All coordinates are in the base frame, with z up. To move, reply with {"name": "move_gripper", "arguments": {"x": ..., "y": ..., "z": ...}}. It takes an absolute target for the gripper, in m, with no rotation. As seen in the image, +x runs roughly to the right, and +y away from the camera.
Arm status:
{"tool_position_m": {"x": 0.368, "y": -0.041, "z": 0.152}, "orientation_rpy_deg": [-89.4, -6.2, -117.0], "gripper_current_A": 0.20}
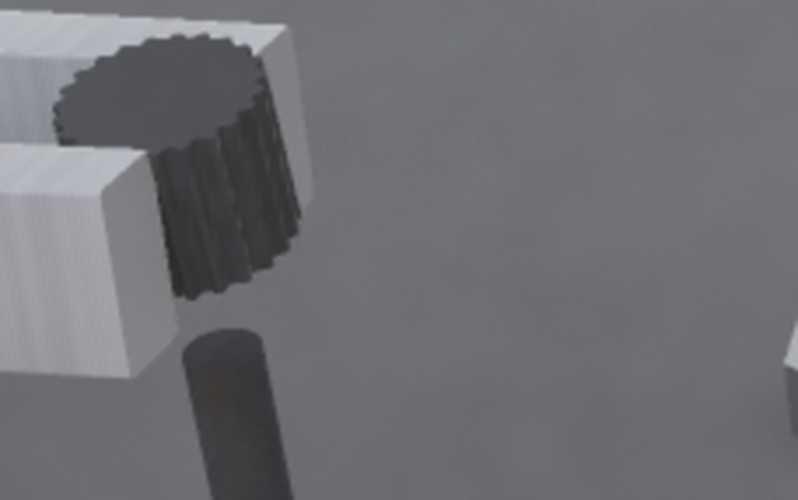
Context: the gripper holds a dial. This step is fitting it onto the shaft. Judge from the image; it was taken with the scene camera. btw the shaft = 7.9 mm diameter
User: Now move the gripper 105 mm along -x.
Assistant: {"name": "move_gripper", "arguments": {"x": 0.263, "y": -0.041, "z": 0.152}}

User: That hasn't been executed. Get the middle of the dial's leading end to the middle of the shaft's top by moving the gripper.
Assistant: {"name": "move_gripper", "arguments": {"x": 0.368, "y": -0.041, "z": 0.139}}
